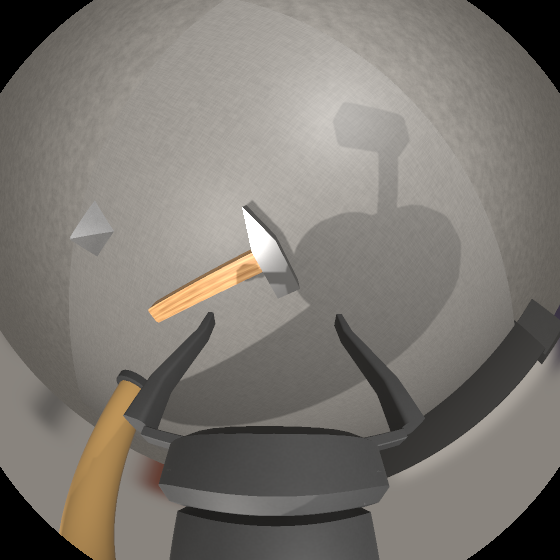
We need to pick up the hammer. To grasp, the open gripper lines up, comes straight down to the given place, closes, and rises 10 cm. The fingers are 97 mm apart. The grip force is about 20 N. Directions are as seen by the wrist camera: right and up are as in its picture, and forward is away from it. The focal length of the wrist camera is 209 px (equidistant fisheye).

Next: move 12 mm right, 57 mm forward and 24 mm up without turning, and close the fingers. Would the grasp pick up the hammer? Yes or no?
No

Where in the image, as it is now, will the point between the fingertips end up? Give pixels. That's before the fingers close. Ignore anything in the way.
(287, 287)

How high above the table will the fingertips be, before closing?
15 mm
